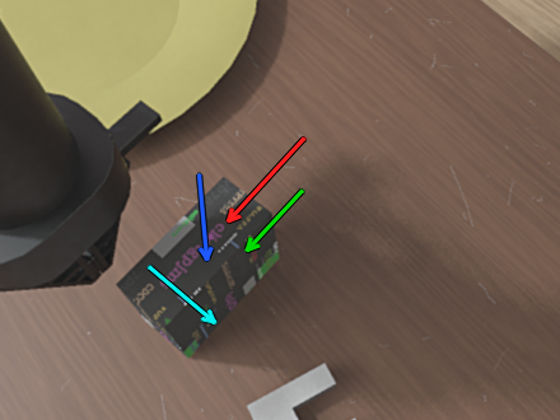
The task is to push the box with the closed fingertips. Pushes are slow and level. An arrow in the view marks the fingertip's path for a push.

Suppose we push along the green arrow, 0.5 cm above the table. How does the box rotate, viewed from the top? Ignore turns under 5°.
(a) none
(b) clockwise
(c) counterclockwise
a
